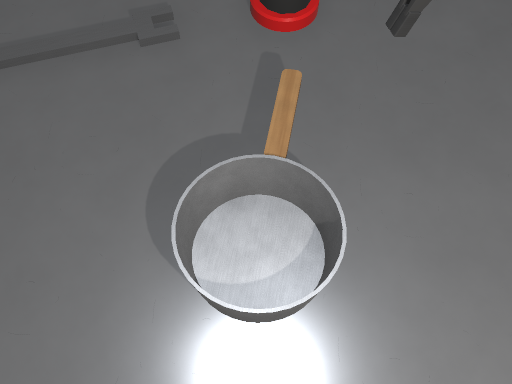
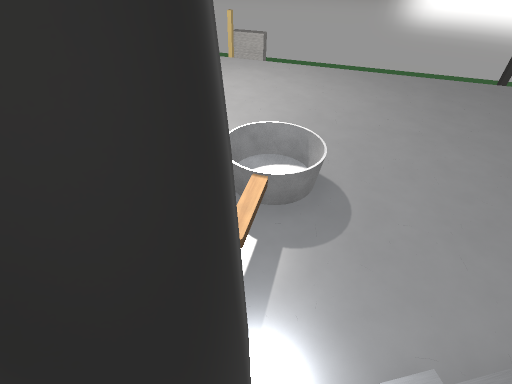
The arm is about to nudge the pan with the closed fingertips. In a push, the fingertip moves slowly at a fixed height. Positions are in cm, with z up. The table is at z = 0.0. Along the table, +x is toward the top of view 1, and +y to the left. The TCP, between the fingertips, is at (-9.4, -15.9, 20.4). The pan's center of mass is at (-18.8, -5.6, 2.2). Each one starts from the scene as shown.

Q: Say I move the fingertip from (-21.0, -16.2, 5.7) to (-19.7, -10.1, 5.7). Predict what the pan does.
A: It slides along with almost no turn.

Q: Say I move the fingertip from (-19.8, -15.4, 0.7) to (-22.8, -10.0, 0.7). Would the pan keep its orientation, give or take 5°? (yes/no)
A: no

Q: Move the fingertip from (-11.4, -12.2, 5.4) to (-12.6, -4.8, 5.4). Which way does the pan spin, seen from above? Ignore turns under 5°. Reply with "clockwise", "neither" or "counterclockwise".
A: counterclockwise

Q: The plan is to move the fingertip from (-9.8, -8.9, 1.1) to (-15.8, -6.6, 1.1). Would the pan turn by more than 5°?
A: No.

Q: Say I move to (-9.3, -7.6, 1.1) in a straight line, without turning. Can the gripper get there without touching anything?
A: No

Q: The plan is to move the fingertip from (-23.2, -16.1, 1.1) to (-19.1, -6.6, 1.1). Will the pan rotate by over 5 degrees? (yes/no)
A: no
